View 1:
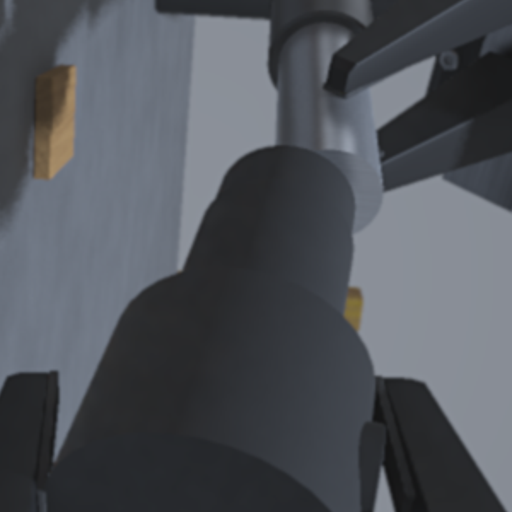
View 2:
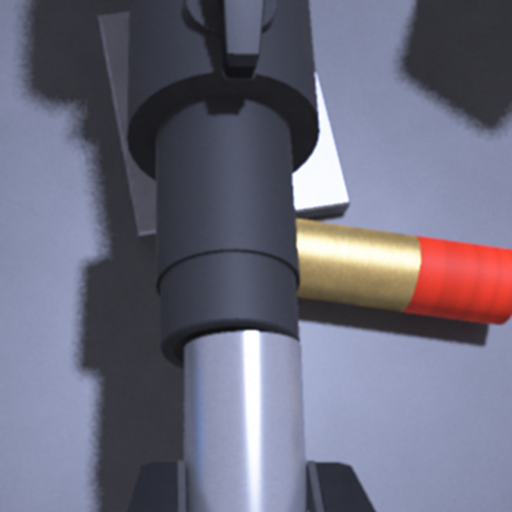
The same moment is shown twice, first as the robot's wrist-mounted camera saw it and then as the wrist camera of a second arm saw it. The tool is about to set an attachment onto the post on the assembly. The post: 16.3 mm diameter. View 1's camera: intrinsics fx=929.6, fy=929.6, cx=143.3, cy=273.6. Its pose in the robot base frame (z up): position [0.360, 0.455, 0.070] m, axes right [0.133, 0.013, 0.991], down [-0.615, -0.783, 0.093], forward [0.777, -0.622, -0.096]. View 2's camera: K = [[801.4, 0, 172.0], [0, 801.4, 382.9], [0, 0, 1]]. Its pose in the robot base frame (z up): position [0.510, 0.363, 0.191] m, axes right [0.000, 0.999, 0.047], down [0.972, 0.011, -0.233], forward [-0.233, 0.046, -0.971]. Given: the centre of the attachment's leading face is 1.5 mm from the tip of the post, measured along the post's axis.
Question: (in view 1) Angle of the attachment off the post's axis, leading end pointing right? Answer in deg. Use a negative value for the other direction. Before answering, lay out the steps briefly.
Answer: Leading end at (286, 204)
50 mm back along its center line: (218, 450)
If it were straight, that would be at (280, 460)
The difference has a component of 61.5 px left
At about 9.22 px/mm, that's 61.5 / 9.22 = 6.7 mm
Its back end leans asin(6.7 / 50) = 8° that way, so its leading end points right
So: 8
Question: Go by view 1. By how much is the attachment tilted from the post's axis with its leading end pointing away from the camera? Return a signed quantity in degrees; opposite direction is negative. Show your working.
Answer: If it were straight, the attachment would be seen about 34° from end-on
It's seen about 34° from end-on
Its back end leans 34 - 34 = 0°
So: 0
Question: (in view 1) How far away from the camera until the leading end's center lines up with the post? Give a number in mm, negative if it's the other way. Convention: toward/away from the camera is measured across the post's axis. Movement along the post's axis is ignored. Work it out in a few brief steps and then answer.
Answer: View 1: leading end at (286, 204), post at (327, 196)
View 2: leading end at (230, 350), post at (242, 348)
Let g be the gap along the axis, d the offset away from view 1's camera, and s the offset to the right in view 1
s ≈ -6.1 mm
In view 1 it looks 0.8 mm out along the axis: 0.55 g + 0.84 d + 0.03 s = 0.8
In view 2 it looks -0.2 mm out along the axis: 0.96 g + 0.07 d + 0.26 s = -0.2
Solving: g = 1.4 mm, d = 0.2 mm
So: -0.2
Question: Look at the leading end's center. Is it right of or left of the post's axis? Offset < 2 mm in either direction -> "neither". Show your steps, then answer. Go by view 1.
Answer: Leading end at (286, 204), post at (327, 196)
Gap along the axis ≈ 1.5 mm
Pushed straight on, it lands at (286, 198)
Its miss has a component of 41.3 px left
Scale that way ≈ 6.73 px/mm
Offset = 41.3 / 6.73 = 6.1 mm
So: Left
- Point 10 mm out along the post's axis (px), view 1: (328, 235)
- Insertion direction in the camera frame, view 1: [0.13, -0.62, 0.78]
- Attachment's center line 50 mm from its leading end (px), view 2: (221, 81)
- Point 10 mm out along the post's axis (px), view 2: (241, 281)
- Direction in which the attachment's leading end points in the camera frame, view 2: [0.00, 0.93, -0.36]
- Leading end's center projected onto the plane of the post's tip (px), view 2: (230, 360)
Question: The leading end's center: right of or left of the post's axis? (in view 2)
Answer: Left
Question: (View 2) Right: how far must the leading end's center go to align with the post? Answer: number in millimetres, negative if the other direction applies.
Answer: 1.8
